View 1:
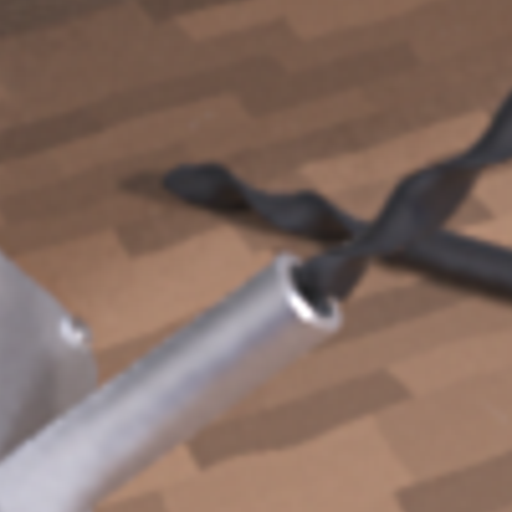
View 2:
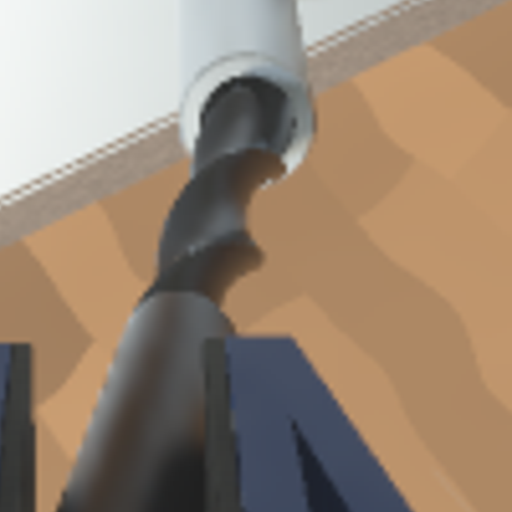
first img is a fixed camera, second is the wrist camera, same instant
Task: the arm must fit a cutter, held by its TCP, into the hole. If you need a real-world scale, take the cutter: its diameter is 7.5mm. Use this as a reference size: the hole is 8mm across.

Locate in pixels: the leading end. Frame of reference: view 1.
(322, 281)
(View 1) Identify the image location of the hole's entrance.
(310, 291)
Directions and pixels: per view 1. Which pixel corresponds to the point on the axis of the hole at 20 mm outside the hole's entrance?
(436, 199)
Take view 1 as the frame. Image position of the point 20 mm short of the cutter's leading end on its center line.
(438, 189)
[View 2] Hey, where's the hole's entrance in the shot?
(247, 122)
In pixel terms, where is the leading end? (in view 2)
(248, 130)
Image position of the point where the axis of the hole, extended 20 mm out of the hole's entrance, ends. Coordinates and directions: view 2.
(256, 221)
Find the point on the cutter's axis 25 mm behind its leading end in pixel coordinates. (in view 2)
(213, 245)
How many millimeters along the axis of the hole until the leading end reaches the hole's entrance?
2 mm
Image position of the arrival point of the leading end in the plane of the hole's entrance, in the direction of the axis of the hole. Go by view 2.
(247, 122)
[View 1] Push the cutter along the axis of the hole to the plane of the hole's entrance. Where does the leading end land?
(310, 290)
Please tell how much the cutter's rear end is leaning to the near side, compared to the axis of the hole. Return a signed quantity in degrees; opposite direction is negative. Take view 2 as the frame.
3
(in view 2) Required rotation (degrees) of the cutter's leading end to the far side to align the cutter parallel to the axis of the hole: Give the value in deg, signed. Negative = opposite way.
-3
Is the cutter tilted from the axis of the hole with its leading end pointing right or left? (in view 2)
Right
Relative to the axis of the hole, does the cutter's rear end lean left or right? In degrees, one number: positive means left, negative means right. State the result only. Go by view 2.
7
